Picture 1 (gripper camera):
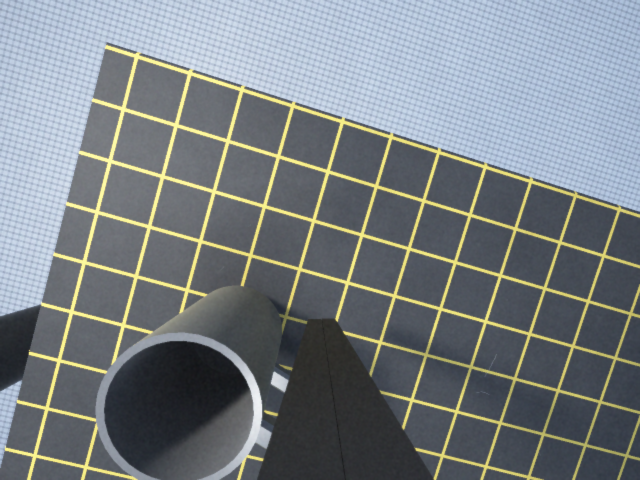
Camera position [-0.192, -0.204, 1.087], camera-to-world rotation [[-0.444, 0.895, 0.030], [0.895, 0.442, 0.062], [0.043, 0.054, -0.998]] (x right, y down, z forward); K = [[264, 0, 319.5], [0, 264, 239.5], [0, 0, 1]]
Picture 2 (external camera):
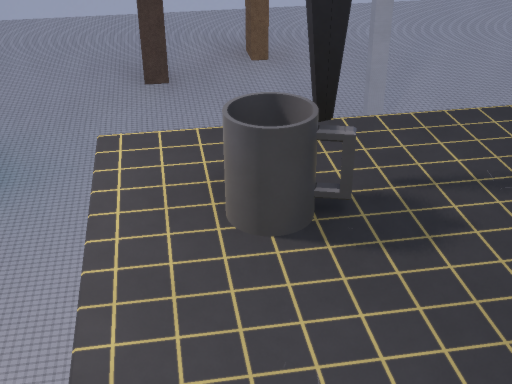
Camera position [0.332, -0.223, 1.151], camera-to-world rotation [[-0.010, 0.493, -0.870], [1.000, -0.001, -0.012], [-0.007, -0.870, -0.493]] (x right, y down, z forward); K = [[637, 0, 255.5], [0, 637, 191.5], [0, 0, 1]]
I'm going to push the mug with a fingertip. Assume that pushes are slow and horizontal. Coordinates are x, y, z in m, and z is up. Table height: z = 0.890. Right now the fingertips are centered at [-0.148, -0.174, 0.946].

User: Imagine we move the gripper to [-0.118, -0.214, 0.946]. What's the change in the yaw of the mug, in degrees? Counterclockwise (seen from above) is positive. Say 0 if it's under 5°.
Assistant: 25

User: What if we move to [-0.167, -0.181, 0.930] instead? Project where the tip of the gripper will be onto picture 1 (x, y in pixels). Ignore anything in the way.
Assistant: [325, 279]

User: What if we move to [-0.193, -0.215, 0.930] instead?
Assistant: [293, 215]

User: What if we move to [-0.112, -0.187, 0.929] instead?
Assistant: [275, 356]

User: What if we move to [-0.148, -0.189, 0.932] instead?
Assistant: [298, 304]
